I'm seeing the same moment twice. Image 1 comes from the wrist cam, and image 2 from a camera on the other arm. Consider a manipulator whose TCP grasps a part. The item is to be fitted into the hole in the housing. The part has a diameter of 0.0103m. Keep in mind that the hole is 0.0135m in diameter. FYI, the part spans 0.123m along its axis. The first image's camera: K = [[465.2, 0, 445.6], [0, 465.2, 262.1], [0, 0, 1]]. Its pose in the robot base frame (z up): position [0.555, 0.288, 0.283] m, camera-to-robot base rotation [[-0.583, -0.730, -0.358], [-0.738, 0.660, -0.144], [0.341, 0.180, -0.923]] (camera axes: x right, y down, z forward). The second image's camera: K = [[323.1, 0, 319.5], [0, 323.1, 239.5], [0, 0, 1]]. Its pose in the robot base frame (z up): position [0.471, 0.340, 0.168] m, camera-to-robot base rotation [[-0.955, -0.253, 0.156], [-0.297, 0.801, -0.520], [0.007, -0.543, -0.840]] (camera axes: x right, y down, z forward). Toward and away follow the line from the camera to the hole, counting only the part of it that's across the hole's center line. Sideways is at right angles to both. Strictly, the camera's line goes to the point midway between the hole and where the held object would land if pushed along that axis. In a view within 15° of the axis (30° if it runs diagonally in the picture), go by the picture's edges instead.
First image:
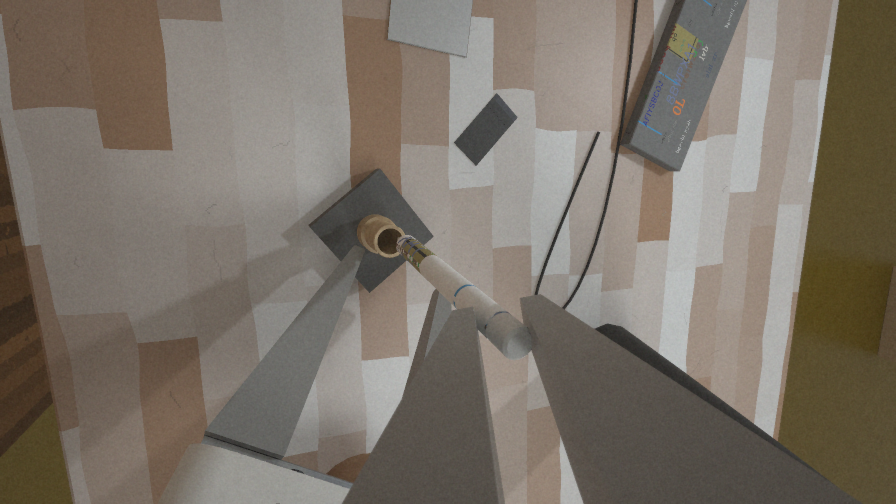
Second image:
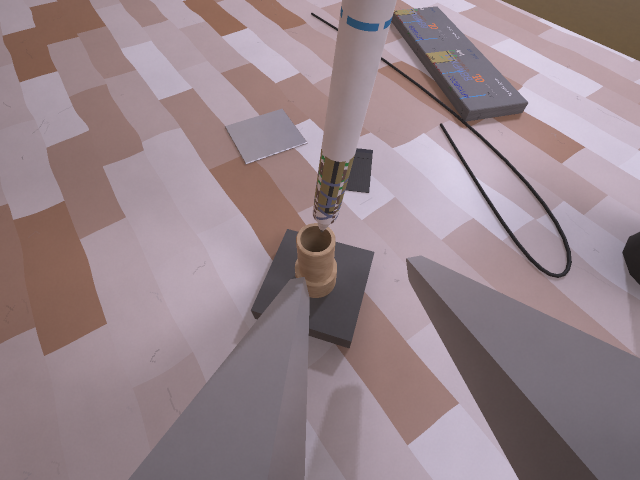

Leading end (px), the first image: (398, 238)
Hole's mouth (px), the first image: (390, 241)
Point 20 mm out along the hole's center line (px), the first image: (400, 247)
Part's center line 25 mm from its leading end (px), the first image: (413, 251)
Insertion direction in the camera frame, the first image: [-0.34, -0.18, 0.92]
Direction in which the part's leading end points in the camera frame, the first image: [-0.37, -0.29, 0.88]
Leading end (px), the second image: (321, 231)
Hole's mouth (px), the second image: (315, 238)
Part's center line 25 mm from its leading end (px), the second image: (328, 197)
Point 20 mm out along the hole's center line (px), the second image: (315, 209)
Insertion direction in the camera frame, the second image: [-0.01, 0.54, 0.84]
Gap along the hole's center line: 0.2 mm
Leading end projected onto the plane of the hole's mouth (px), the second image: (321, 231)
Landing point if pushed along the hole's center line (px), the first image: (398, 237)
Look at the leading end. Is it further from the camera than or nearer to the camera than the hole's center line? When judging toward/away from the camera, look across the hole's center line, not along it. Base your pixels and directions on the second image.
Further
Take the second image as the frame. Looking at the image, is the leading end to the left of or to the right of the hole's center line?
Right
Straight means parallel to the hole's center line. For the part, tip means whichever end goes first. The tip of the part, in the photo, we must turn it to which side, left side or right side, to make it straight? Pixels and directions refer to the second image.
right
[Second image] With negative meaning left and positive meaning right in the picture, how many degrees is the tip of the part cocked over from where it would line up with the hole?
-5°
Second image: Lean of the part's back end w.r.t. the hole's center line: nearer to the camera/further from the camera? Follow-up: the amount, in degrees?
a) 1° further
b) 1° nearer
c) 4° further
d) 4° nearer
d
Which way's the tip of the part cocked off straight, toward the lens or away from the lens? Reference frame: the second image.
Away
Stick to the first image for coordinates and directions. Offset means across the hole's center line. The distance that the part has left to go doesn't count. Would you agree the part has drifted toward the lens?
No
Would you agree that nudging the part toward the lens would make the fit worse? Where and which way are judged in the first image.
No
